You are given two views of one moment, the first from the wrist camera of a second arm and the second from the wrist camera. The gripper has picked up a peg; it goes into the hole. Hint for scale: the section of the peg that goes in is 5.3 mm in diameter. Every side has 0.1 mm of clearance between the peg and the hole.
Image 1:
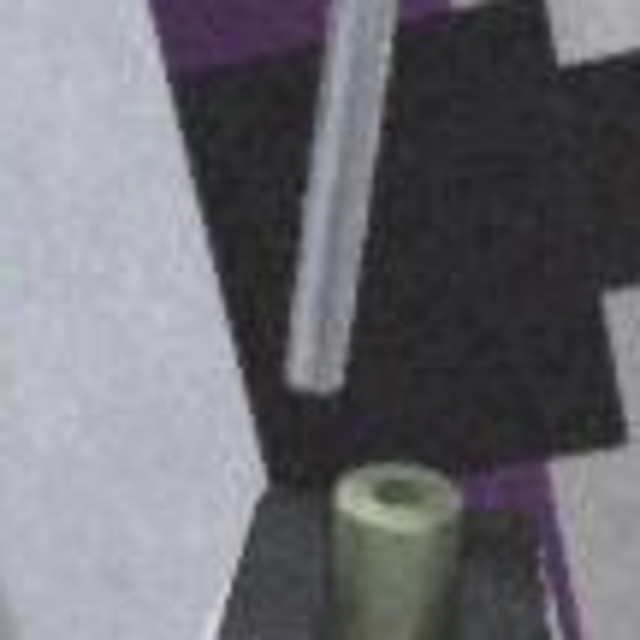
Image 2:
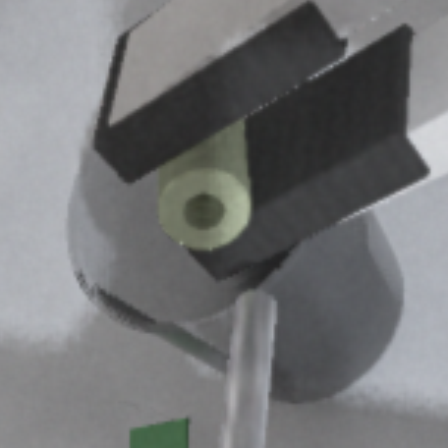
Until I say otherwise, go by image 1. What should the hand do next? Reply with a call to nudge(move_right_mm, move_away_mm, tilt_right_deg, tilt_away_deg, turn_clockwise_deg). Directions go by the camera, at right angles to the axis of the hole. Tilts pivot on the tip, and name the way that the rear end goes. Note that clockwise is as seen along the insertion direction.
nudge(8.8, 1.3, -5, -5, 0)
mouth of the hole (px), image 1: [399, 493]
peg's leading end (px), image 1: [312, 387]
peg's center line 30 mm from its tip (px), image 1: [357, 53]
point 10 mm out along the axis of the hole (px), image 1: [406, 400]
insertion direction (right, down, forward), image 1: [-0.10, 0.82, 0.56]
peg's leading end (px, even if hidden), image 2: [256, 302]
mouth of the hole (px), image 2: [204, 211]
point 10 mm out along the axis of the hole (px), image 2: [205, 259]
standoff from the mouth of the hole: 11 mm
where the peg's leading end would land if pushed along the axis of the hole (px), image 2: [252, 248]
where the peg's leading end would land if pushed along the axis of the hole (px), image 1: [307, 493]
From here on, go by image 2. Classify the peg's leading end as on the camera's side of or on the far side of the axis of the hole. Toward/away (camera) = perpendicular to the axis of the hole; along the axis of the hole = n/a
far side
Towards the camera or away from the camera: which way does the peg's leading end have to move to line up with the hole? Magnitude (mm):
towards, 6 mm
